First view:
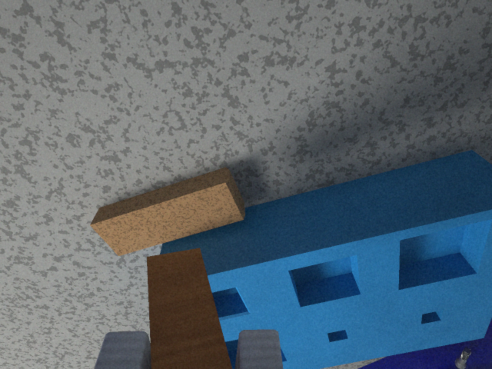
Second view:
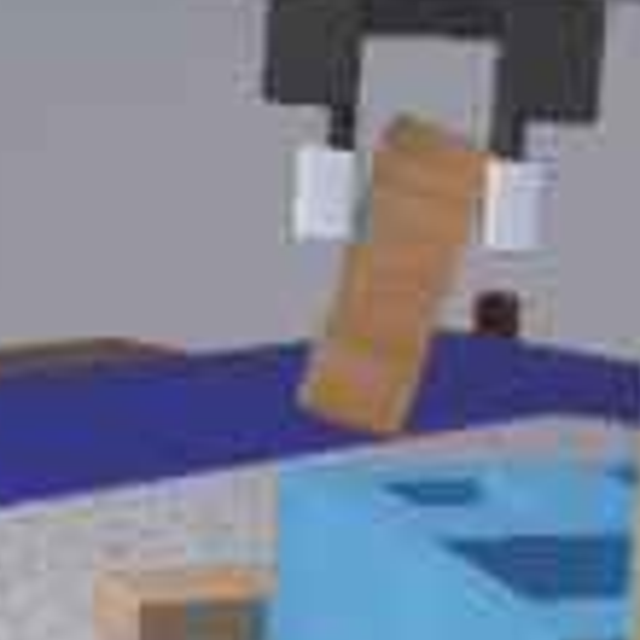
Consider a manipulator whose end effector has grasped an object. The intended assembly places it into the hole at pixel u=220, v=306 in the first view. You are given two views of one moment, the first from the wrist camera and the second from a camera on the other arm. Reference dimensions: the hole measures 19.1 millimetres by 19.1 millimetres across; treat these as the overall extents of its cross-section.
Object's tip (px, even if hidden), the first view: (175, 268)
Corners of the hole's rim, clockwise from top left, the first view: (191, 298), (235, 288), (248, 313), (207, 322)
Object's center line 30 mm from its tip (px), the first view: (187, 347)
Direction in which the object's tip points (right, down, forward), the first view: [-0.32, -0.48, 0.81]
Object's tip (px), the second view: (345, 422)
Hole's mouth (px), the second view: (451, 489)
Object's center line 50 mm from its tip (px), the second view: (438, 142)
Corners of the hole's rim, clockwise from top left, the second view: (372, 477), (480, 474), (532, 502), (419, 505)
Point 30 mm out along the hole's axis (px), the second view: (465, 300)
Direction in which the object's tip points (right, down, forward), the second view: [-0.32, 0.95, 0.04]
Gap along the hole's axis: 3.9 mm
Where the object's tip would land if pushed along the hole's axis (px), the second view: (343, 445)
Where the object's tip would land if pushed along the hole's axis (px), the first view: (176, 260)

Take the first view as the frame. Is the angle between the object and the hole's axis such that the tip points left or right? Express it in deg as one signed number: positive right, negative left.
-14

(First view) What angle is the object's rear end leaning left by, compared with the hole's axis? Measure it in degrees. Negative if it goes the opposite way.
-14

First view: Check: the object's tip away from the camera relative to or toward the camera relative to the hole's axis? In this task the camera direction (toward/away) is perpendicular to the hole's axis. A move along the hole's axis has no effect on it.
Toward

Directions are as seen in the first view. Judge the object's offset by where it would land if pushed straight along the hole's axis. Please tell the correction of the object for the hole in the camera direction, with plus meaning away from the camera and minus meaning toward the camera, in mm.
+28.3 mm

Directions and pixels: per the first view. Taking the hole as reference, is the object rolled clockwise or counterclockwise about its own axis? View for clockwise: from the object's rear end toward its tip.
Clockwise

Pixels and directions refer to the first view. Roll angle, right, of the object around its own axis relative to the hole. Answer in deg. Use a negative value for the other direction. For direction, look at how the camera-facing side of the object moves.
21

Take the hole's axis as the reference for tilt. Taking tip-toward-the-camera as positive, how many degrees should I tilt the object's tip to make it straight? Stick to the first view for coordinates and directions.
8 degrees
